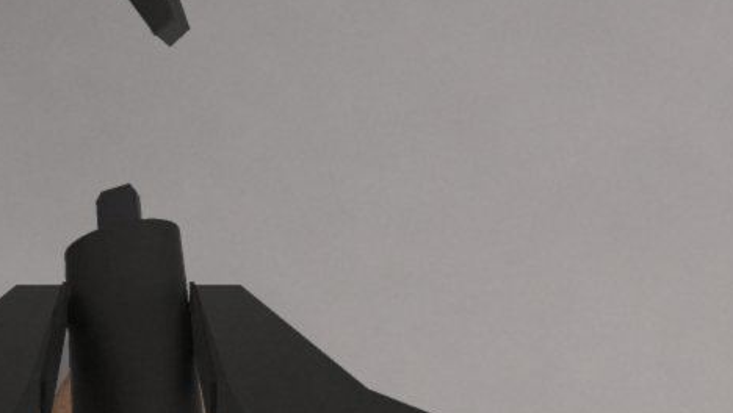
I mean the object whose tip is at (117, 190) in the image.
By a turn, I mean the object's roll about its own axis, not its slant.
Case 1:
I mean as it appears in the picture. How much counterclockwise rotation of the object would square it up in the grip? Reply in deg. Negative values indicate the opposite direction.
-21
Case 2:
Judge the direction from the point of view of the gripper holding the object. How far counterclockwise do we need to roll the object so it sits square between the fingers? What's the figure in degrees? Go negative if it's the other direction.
-21
